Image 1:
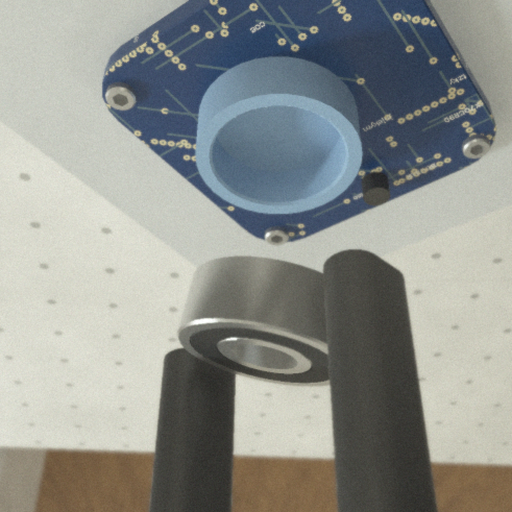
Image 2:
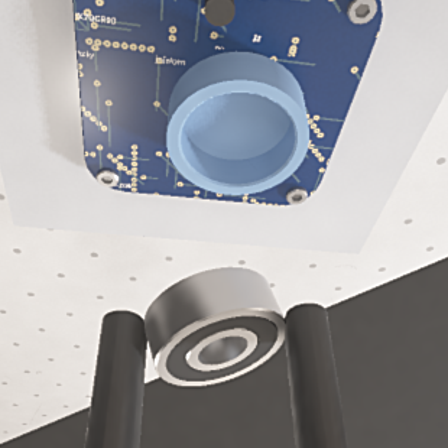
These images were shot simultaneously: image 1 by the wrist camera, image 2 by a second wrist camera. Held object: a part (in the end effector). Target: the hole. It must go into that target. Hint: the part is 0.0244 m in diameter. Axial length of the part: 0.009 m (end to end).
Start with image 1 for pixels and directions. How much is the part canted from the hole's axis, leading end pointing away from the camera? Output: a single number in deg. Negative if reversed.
-11
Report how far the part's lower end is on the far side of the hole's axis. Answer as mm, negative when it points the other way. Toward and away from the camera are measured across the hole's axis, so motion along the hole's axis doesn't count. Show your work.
Image 1: leading end at [277, 297], hole at [279, 159]
Image 2: leading end at [208, 310], hole at [238, 143]
Let g be the gap along the axis, d the offset away from image 1's camera, and s the offset to the right in image 1
s ≈ -0.5 mm
In image 1 it looks 19.1 mm out along the axis: 0.7 g + 0.71 d = 19.1
In image 2 it looks 29.5 mm out along the axis: 0.63 g - 0.54 d - 0.56 s = 29.5
Solving: g = 37.6 mm, d = -10.2 mm
Final answer: -10.2
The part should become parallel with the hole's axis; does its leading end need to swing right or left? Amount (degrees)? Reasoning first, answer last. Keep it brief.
Leading end at [277, 297]
10 mm back along its center line: [262, 364]
If it were straight, that would be at [278, 360]
The difference has a component of 16.0 px left
At about 7.51 px/mm, that's 16.0 / 7.51 = 2.1 mm
Its back end leans asin(2.1 / 10) = 12° that way, so its leading end points right
Final answer: left, 12 deg
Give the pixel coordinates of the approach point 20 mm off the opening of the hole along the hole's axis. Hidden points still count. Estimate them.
[280, 244]
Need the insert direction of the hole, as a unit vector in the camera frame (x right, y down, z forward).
[-0.02, -0.80, 0.60]
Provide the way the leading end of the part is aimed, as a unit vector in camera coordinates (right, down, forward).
[0.19, -0.88, 0.43]
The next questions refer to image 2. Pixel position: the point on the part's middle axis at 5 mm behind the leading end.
[216, 332]
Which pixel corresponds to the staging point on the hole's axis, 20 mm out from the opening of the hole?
[241, 211]
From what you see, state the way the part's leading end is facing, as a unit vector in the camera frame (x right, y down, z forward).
[-0.31, -0.76, 0.57]
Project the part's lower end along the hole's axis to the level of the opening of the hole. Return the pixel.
[208, 171]
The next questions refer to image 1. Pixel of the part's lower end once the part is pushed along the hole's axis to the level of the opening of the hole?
[275, 117]
